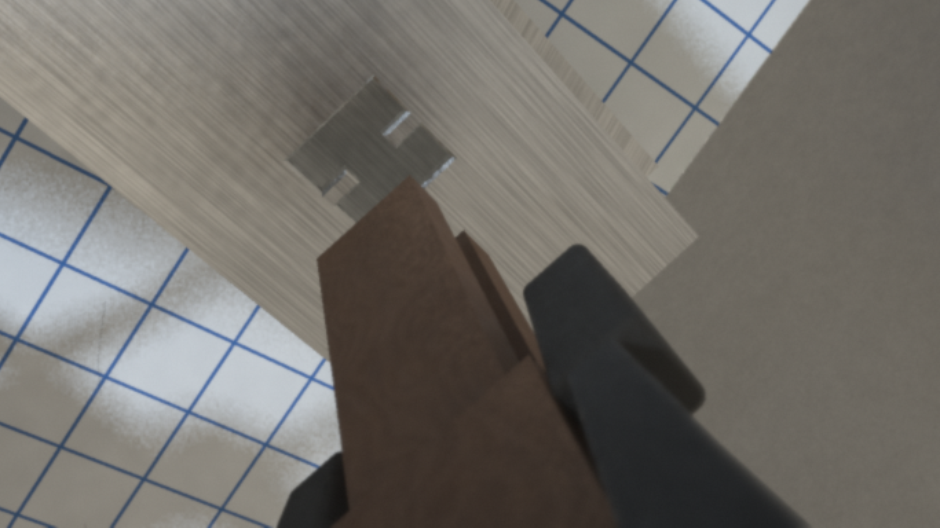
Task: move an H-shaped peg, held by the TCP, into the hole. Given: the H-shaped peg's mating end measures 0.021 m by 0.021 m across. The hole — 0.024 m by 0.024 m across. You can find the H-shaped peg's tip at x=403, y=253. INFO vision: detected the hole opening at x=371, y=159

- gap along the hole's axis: 31 mm
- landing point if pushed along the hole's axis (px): x=379, y=188
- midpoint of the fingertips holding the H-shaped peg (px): x=455, y=397
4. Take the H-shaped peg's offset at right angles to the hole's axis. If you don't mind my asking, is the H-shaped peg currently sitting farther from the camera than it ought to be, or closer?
farther
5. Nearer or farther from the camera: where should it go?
nearer
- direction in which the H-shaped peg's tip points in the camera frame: [-0.19, -0.29, 0.94]
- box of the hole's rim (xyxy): [290, 87, 449, 228]
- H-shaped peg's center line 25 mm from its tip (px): x=430, y=328
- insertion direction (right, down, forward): [-0.19, -0.29, 0.94]
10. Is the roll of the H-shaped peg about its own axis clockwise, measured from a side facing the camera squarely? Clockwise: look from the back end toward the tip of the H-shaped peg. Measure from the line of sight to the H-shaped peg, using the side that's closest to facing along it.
no
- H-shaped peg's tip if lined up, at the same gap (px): x=393, y=220
